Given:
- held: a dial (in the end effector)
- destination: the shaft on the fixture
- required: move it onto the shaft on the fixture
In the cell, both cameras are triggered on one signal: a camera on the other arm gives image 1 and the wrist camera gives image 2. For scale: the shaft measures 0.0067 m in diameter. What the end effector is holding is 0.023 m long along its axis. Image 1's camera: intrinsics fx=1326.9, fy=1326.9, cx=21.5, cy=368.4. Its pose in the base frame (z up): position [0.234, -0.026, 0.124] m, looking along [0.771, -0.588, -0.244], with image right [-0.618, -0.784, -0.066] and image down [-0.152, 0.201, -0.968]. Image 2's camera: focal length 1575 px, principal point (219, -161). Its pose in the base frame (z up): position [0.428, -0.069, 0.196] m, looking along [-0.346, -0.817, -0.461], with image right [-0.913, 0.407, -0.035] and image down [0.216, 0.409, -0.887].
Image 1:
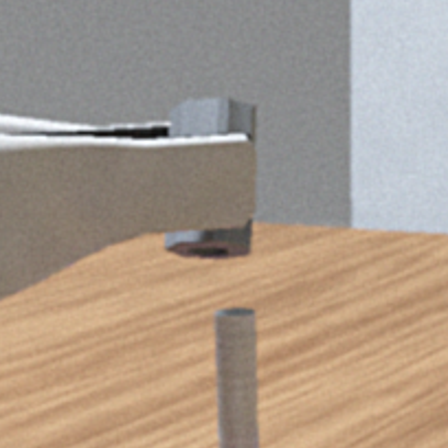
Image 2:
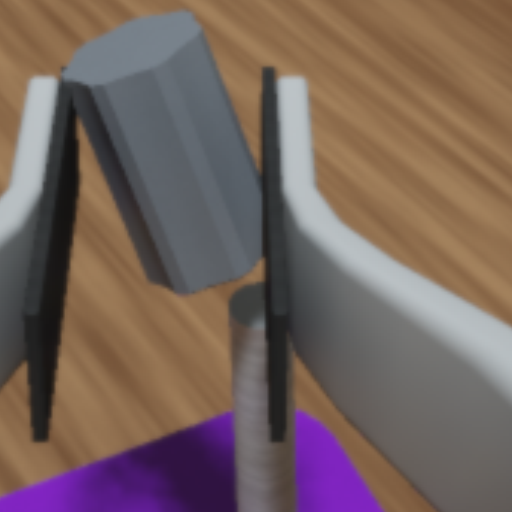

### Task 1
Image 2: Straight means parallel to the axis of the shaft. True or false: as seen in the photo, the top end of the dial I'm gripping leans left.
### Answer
True
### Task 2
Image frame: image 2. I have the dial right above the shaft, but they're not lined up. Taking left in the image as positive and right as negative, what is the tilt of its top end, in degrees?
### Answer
17.7°
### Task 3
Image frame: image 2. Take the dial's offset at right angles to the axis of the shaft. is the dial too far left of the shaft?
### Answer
yes
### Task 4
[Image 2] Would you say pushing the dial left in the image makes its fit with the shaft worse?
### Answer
Yes
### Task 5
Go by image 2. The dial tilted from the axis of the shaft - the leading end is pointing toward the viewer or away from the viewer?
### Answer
toward
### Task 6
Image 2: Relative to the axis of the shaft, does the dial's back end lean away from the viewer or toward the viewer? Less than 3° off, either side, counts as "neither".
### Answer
away
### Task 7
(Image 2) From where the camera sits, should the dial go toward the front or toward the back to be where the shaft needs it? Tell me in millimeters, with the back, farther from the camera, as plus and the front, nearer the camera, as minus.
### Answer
+2.3 mm
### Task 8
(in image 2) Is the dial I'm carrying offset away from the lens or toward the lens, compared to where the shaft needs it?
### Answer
It's offset toward the lens.
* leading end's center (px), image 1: (209, 251)
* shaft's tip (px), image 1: (234, 312)
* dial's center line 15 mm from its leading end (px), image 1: (212, 160)
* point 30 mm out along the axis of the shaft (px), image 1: (229, 123)
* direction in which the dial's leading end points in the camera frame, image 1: [-0.05, 0.99, -0.11]
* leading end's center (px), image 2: (215, 251)
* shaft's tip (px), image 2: (260, 305)
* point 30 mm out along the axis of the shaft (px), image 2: (253, 67)
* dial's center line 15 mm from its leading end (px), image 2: (162, 121)
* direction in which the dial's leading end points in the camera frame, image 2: [0.34, 0.91, 0.25]
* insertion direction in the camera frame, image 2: [0.04, 0.89, 0.46]
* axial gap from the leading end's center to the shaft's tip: 9.5 mm
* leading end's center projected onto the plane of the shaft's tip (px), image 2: (218, 323)
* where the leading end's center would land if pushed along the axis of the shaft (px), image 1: (210, 308)
